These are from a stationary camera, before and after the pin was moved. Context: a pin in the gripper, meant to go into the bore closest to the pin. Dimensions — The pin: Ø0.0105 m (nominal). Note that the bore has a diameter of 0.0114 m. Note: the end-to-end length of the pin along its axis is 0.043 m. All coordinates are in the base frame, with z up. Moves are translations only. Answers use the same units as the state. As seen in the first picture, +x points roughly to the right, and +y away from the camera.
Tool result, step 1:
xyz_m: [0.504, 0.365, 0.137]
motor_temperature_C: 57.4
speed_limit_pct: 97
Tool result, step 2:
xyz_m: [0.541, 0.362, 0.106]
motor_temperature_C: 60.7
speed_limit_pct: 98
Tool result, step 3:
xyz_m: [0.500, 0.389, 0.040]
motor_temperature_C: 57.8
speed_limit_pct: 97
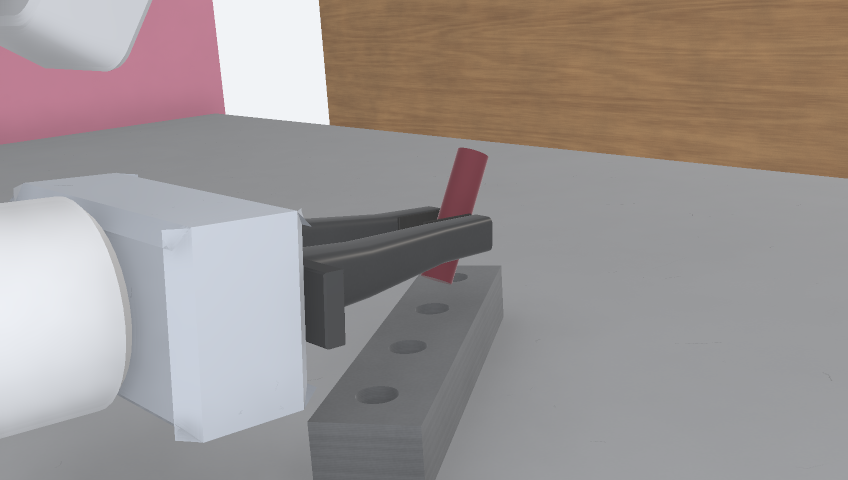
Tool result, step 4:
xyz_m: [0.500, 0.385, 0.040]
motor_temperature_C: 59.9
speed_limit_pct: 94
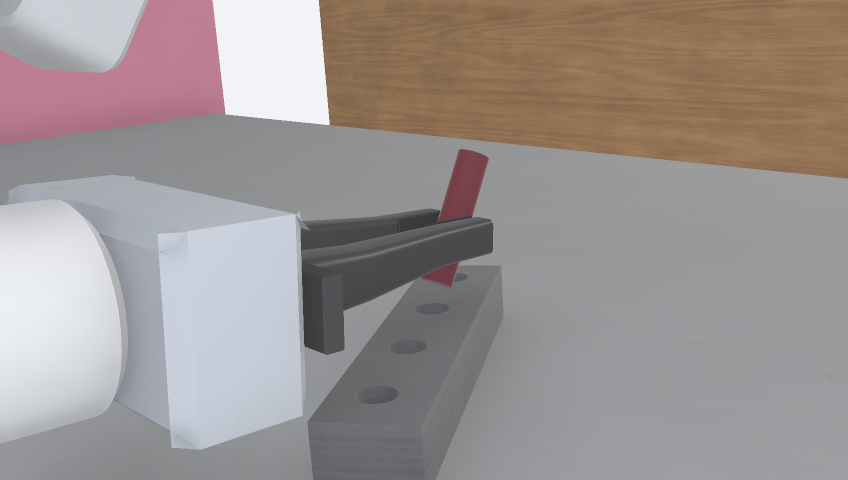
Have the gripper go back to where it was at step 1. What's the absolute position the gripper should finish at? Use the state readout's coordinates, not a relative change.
[0.504, 0.365, 0.137]

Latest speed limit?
94%
